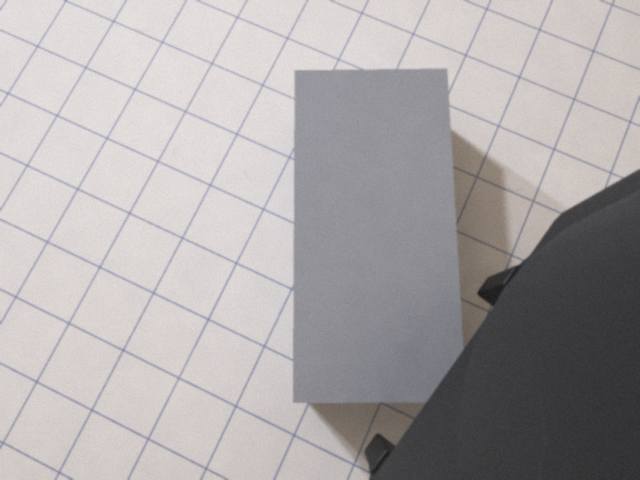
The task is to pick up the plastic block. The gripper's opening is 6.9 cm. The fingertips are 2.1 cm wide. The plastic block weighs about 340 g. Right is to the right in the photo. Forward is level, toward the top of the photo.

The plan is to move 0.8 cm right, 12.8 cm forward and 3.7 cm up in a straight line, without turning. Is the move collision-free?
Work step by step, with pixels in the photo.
Path of the gripper's tip: (451, 379) to (479, 41)
Height above the table: 2.7 cm to 6.5 cm
After 1.5 cm, a finger hits the plastic block at (383, 401).
Answer: No.
